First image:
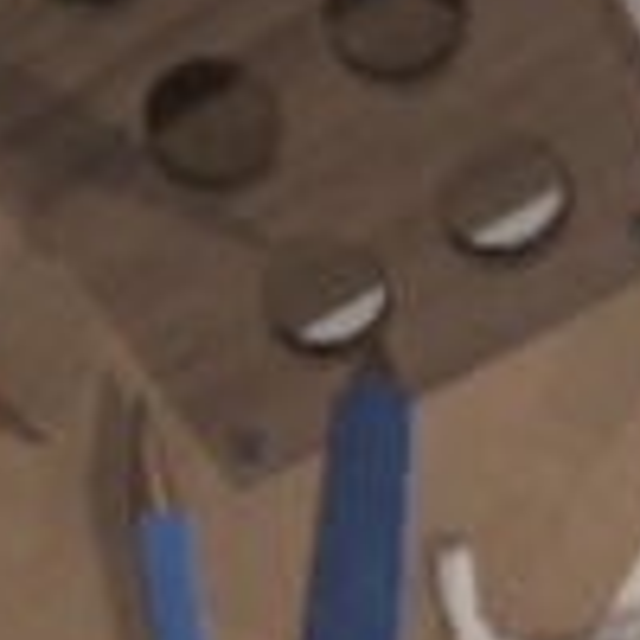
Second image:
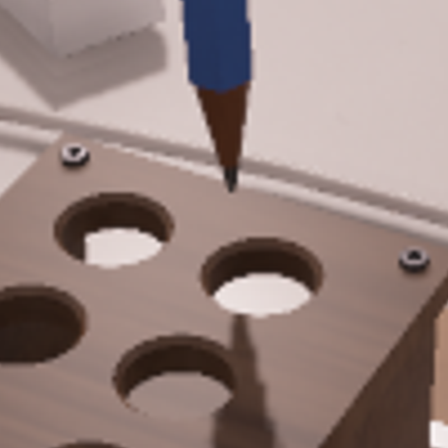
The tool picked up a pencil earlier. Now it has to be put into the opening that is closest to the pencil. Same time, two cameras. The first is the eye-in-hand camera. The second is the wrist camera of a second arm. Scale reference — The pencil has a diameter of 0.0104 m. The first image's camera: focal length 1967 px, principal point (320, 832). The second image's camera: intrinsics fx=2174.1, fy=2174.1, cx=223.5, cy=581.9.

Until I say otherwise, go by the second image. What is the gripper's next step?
Tilt the pencil's rear end 3 deg to the right and 3 deg away from the viewer, pivoting on its leading end. Shift the pencil 4 mm to the right and 7 mm toward the viewer. Then slide it straight in.
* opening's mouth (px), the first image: (319, 303)
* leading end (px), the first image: (379, 339)
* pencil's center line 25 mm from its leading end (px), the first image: (371, 428)
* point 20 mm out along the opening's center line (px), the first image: (312, 378)
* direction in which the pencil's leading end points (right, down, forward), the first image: [0.06, -0.59, 0.80]
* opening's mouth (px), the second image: (261, 275)
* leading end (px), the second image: (232, 190)
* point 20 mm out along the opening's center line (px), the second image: (260, 163)
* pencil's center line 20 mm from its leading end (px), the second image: (221, 78)
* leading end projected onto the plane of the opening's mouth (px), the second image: (233, 248)
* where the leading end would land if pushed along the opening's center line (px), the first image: (381, 301)

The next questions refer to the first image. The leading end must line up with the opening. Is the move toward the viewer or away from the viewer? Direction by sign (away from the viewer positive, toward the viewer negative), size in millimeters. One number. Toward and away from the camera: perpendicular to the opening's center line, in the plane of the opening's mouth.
+1
